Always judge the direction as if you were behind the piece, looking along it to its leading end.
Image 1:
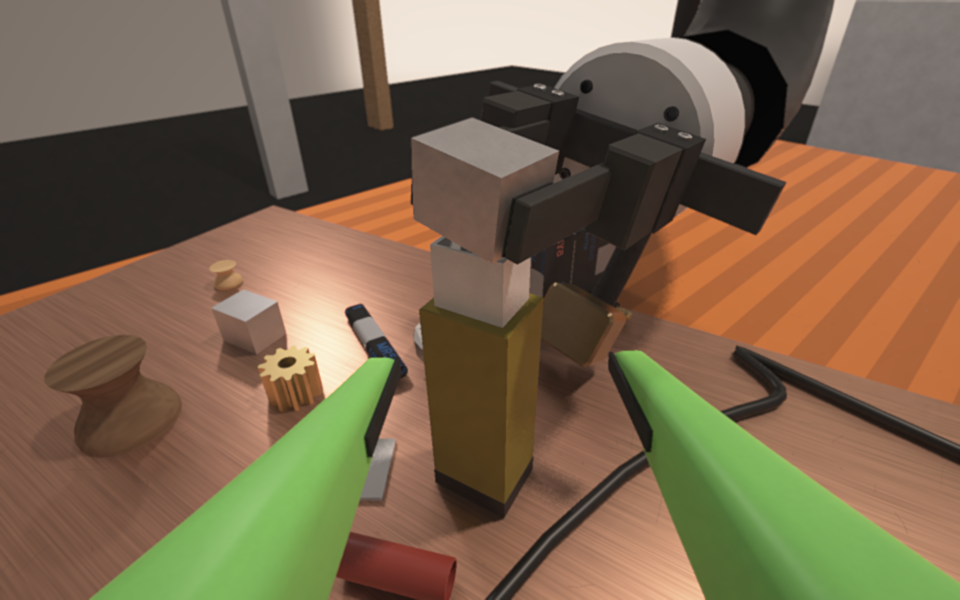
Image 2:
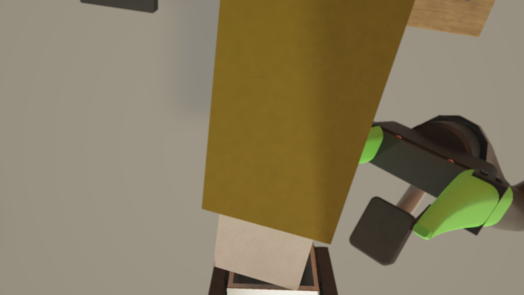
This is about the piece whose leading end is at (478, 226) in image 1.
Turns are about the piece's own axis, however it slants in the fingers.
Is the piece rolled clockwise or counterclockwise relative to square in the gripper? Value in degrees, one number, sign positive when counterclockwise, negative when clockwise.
0.3

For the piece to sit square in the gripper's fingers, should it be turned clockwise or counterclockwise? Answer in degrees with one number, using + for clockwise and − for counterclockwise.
0.3

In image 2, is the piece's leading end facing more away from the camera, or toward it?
Toward
